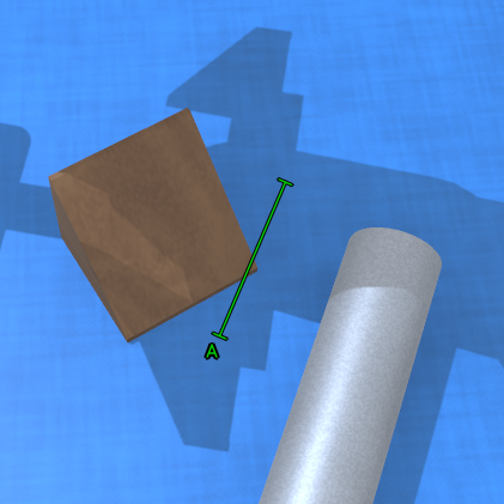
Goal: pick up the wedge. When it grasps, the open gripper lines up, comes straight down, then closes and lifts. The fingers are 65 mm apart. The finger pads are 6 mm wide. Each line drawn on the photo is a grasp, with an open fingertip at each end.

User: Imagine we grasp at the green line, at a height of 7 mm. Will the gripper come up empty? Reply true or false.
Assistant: true
